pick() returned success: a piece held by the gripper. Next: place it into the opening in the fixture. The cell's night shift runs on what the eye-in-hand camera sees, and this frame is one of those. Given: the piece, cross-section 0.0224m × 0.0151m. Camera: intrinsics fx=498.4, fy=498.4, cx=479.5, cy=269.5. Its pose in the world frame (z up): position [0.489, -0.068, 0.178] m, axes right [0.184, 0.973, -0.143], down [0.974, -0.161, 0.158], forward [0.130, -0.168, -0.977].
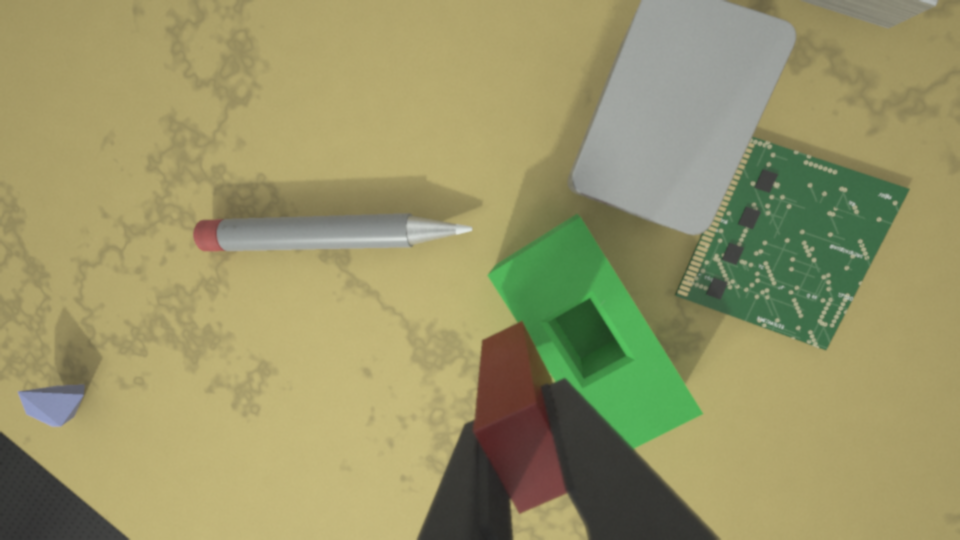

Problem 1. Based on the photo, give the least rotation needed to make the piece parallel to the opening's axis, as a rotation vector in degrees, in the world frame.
[6, -3, 0]
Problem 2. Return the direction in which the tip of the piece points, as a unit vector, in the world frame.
[-0.05, -0.10, -0.99]
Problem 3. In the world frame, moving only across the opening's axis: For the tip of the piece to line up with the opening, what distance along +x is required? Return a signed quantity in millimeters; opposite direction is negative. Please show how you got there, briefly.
Move right ≈ 24.0 mm, along [0.16, 0.99, 0.00]
Move to the far side ≈ -3.8 mm, along [0.99, -0.16, 0.00]
x: 24.0 × 0.16 + -3.8 × 0.99 = 0.1 mm
=> +0.1
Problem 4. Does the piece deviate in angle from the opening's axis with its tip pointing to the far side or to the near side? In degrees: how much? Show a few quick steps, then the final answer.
Tip at (516, 358)
50 mm back along its center line: (524, 432)
If it were straight, that would be at (502, 427)
The difference has a component of 5.5 px to the far side
At about 3.9 px/mm, that's 5.5 / 3.9 = 1.4 mm
Its rear end leans asin(1.4 / 50) = 2° that way, so its tip points to the near side
=> 2° to the near side
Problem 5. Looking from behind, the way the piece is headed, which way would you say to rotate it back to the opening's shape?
Counterclockwise.
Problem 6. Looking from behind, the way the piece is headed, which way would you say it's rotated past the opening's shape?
Clockwise.
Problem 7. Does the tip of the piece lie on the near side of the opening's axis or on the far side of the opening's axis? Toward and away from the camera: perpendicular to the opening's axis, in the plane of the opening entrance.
far side
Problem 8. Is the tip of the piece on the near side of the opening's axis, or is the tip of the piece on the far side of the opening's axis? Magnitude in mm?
3.8 mm to the far side
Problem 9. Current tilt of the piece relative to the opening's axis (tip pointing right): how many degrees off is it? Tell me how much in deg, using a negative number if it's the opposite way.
-6
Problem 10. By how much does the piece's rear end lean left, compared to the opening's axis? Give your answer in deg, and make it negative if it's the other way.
-6
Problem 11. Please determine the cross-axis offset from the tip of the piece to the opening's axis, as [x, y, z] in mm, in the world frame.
[0.2, 24.3, 0.0]
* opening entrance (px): (587, 340)
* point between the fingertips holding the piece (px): (523, 415)
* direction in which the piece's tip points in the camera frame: [0.03, -0.18, 0.98]
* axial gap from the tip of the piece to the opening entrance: 9.5 mm
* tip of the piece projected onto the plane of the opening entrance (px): (518, 349)
